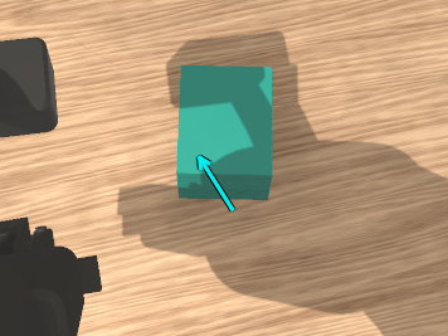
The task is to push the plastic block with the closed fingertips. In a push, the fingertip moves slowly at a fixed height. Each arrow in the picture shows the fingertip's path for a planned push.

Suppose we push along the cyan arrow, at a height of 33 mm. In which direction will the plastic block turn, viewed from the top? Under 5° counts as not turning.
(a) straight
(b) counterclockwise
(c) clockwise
c
